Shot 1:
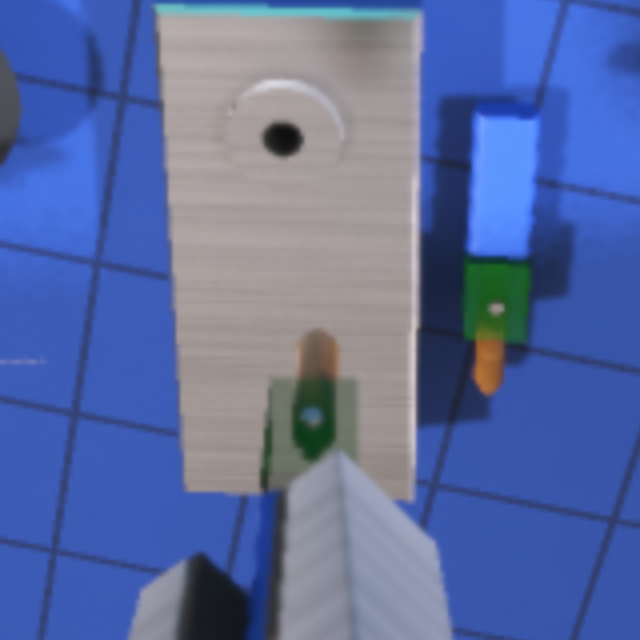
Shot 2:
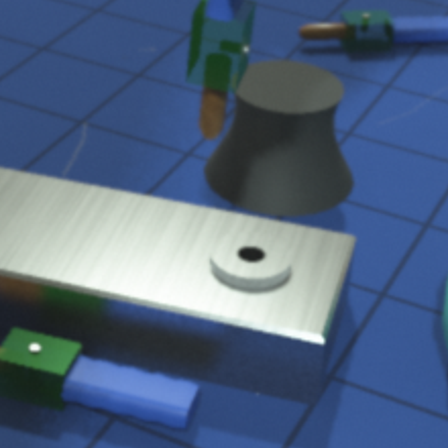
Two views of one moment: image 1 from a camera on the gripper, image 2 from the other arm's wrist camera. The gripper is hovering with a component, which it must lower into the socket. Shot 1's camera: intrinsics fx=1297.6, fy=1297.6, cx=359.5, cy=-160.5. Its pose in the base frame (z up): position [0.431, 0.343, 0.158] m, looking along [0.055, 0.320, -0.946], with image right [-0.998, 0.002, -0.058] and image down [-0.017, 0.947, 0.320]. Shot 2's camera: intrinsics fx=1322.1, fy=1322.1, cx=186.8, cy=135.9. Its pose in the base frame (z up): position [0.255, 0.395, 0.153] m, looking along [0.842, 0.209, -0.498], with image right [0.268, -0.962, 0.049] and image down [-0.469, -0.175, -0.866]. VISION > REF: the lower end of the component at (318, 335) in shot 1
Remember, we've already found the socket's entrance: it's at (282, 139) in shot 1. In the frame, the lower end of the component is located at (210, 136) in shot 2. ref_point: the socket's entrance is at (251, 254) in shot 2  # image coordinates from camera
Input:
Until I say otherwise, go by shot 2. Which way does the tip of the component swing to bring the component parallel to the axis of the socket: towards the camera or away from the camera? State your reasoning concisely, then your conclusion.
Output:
If it were straight, the component would be seen about 60° from end-on
It's seen about 56° from end-on
Its back end leans 60 - 56 = 4° towards the camera, so its tip points away from the camera
=> towards
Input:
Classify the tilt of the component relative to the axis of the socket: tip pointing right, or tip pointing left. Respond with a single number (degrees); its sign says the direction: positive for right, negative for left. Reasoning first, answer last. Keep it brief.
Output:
Tip at (210, 136)
20 mm back along its center line: (222, 31)
If it were straight, that would be at (217, 27)
The difference has a component of 5.2 px right
At about 6.29 px/mm, that's 5.2 / 6.29 = 0.8 mm
Its back end leans asin(0.8 / 20) = 2° that way, so its tip points left
=> -2
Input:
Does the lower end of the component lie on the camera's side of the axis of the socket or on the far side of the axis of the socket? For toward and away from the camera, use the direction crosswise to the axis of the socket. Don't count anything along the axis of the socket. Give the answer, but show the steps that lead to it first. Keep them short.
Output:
Shot 2: tip at (210, 136), socket at (251, 254)
Shot 1: tip at (318, 335), socket at (282, 139)
Let g be the gap along the axis, d the offset away from shot 2's camera, and s the offset to the right in shot 2
s ≈ -8.7 mm
In shot 2 it looks 18.9 mm out along the axis: 0.82 g + 0.57 d + 0.01 s = 18.9
In shot 1 it looks 8.1 mm across the axis (right is positive): -0.92 d - 0.39 s = 8.1
Solving: g = 26.7 mm, d = -5.1 mm
=> camera's side
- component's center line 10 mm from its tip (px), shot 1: (314, 399)
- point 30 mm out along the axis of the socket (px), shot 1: (249, 295)
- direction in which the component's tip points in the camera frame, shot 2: [-0.09, 0.83, 0.56]
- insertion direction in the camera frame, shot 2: [-0.05, 0.87, 0.50]
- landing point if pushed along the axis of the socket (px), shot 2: (201, 266)
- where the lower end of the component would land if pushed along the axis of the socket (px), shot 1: (336, 192)
